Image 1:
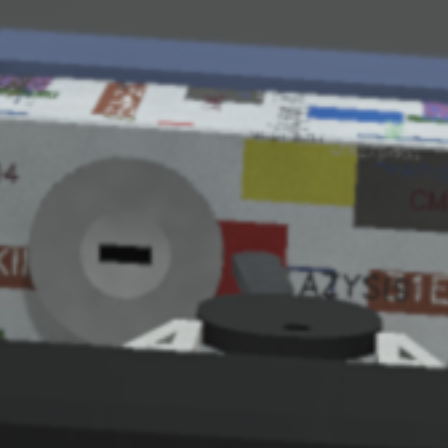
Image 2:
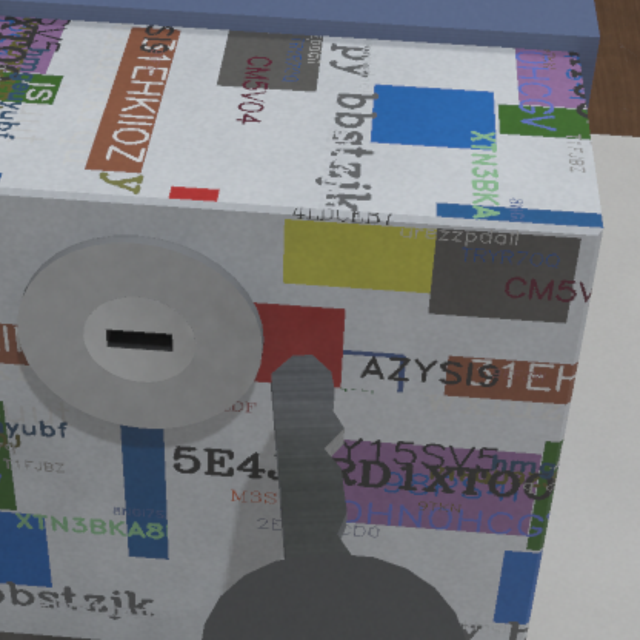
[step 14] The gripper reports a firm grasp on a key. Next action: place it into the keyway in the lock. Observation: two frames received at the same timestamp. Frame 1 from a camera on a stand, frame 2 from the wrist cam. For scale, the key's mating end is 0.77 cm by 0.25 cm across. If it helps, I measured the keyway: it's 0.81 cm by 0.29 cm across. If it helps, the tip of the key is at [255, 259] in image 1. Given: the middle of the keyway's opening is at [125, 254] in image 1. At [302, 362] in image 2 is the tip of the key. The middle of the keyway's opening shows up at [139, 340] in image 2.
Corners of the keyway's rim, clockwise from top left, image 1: [99, 243], [152, 246], [151, 265], [98, 262]
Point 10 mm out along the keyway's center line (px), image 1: [120, 267]
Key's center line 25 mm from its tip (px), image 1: [274, 297]
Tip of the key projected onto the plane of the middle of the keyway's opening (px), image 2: [304, 344]
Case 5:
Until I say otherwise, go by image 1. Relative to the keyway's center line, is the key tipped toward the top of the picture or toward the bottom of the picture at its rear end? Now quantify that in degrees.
Down, 1°
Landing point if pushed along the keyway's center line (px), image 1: [256, 255]
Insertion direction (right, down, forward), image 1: [-0.01, -0.27, 0.96]
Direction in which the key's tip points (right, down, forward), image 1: [-0.15, -0.28, 0.95]
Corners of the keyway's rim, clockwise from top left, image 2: [105, 328], [172, 333], [173, 351], [107, 346]
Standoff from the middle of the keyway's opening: 3 mm
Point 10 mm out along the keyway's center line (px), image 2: [125, 397]
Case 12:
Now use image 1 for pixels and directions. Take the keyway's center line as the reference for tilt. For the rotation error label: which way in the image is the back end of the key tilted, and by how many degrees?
Right, 8°
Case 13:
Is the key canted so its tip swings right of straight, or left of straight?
Left
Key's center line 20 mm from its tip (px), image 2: [315, 490]
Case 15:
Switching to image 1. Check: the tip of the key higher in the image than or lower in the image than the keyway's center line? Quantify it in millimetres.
0 mm
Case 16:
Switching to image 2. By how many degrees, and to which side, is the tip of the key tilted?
8° to the left
